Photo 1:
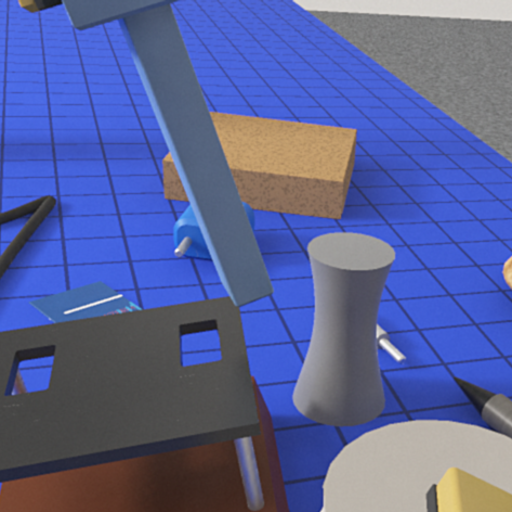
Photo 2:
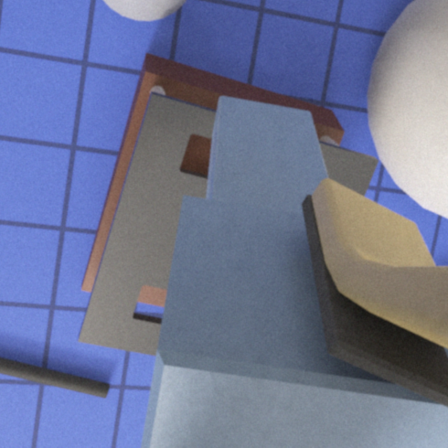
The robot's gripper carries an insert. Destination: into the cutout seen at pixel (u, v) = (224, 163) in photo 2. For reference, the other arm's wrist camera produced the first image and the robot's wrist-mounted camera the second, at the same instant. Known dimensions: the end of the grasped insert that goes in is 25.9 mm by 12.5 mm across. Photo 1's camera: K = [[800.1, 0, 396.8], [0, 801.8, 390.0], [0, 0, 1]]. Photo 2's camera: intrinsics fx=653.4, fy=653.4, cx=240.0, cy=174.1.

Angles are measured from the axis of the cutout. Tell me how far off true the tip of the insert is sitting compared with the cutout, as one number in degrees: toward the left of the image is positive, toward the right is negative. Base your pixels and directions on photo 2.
-10°
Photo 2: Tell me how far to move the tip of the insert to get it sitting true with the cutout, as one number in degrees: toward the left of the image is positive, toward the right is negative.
10°
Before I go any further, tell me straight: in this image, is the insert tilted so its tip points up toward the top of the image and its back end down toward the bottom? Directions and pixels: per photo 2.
Yes
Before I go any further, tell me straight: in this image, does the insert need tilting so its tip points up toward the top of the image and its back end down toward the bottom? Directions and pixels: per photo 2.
No
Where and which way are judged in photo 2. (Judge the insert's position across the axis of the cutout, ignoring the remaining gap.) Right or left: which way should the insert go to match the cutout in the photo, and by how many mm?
Left, 7.7 mm
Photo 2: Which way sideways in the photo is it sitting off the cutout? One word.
right
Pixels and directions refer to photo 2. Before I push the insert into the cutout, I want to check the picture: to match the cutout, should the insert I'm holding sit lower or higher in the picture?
lower
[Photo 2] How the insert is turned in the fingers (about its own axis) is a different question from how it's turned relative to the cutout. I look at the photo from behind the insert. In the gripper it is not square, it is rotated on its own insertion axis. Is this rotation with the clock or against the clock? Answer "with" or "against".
against
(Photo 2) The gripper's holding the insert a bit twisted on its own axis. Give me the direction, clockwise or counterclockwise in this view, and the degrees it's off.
Counterclockwise, 18°
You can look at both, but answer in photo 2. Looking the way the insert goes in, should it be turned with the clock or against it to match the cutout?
With it
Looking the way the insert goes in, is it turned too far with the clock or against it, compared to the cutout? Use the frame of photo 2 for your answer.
Against it
